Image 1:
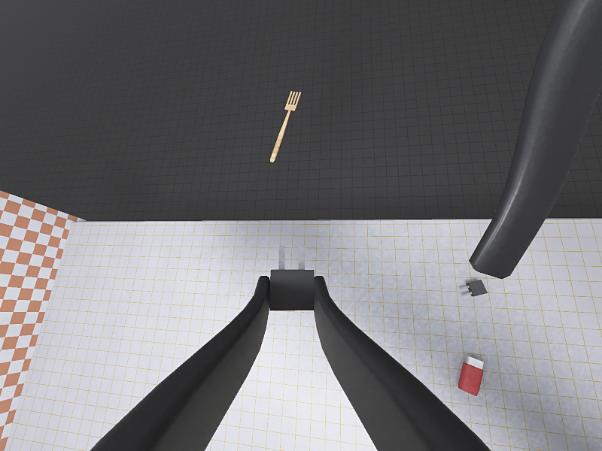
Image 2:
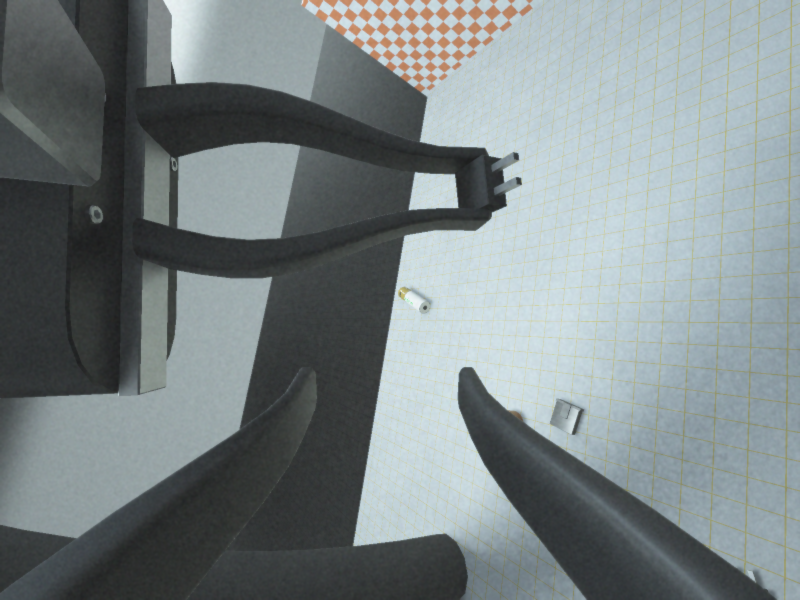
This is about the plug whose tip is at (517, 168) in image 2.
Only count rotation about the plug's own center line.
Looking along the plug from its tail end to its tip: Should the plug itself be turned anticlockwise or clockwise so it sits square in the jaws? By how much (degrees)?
4° anticlockwise
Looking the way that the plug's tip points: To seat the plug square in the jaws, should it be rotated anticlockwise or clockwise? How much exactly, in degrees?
4° anticlockwise
